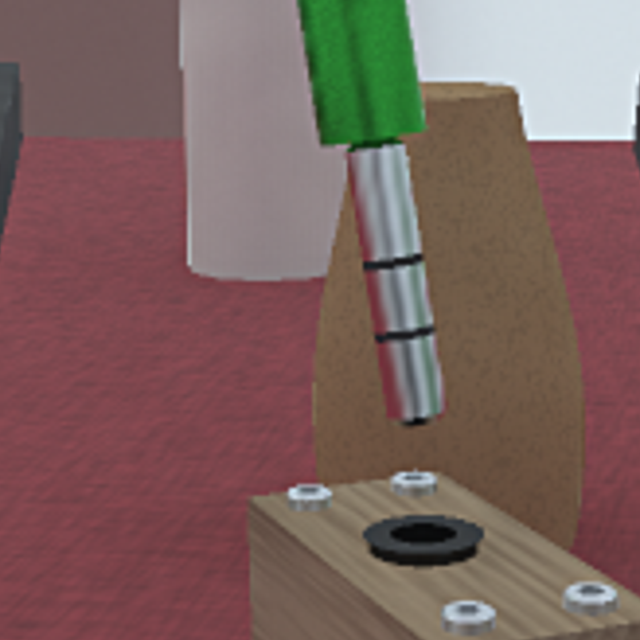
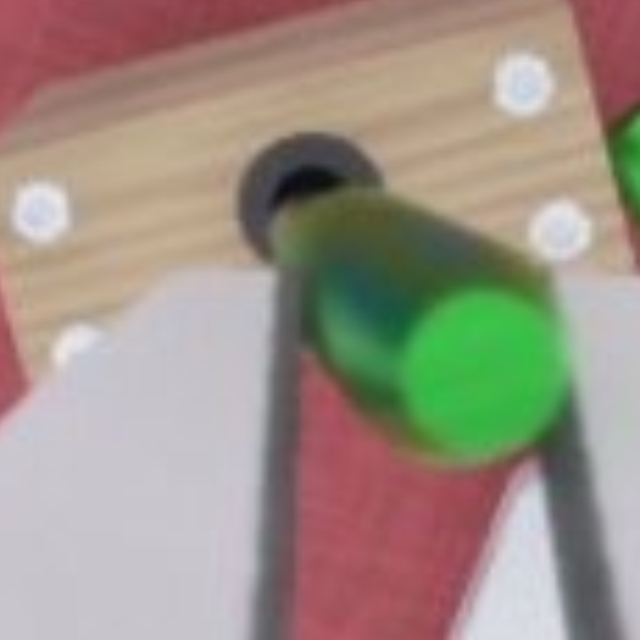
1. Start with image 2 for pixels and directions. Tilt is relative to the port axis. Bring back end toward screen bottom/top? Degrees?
Toward screen bottom, 6°
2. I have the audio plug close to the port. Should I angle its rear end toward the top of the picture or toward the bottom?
Bottom
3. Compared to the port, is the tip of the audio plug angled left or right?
Left.
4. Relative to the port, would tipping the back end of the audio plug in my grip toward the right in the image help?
No
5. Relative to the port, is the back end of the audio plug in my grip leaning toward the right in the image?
Yes
